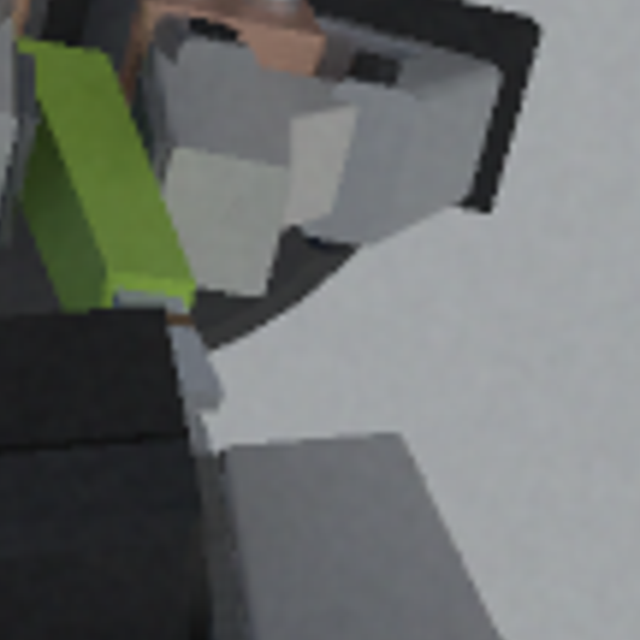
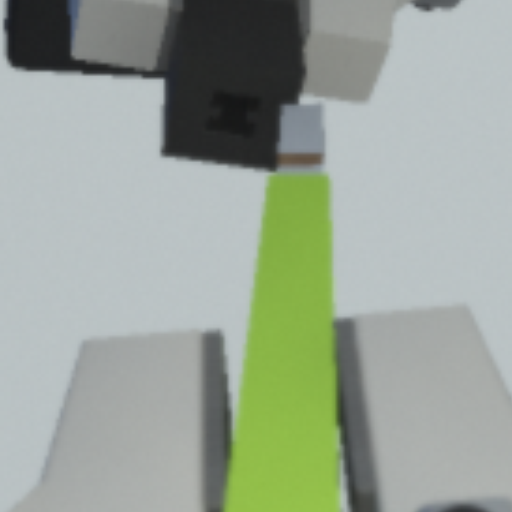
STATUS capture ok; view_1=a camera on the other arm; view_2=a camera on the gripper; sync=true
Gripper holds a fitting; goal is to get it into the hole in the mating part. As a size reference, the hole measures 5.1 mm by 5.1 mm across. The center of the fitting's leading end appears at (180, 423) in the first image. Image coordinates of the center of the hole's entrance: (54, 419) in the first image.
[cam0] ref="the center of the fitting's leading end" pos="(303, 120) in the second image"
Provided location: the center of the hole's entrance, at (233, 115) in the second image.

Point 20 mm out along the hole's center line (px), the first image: (46, 284)
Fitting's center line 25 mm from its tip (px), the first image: (117, 265)
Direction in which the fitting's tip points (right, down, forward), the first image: [0.21, 0.22, -0.95]
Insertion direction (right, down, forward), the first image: [0.12, 0.23, -0.97]
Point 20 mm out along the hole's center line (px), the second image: (237, 231)
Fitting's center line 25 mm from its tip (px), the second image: (297, 268)
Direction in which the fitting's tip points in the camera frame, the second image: [-0.02, -0.48, 0.88]
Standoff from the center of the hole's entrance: 1.6 mm
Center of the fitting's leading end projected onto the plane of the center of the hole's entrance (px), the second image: (302, 112)
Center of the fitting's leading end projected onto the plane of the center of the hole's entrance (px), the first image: (182, 435)

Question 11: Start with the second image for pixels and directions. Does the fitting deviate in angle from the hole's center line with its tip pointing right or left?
Right

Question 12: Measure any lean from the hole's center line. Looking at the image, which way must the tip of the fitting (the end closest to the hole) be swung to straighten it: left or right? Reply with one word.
left

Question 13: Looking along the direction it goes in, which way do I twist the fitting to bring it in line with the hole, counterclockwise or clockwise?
Twist it 15.6° clockwise.

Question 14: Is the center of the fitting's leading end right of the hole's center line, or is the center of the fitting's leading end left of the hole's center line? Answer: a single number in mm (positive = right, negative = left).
7.6

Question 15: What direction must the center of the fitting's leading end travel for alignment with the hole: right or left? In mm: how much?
7.6 mm left

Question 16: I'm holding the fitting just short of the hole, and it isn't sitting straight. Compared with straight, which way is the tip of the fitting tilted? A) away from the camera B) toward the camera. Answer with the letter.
A

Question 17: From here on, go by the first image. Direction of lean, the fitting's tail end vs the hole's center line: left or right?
Left

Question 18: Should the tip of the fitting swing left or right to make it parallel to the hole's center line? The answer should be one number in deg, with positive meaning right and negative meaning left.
-5.3
